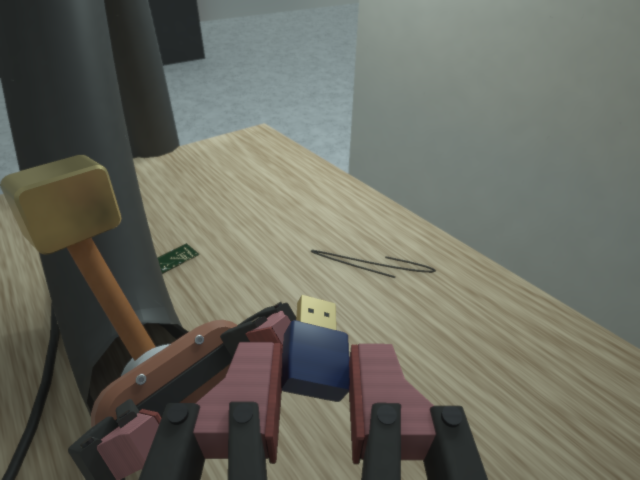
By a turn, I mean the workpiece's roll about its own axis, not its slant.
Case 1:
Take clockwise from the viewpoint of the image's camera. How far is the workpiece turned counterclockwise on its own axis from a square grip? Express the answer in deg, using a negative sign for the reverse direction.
-21
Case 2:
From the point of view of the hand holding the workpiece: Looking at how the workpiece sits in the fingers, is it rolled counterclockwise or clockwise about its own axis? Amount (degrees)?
clockwise, 21°
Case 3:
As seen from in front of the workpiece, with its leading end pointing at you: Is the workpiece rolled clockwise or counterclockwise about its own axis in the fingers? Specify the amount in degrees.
counterclockwise, 21°
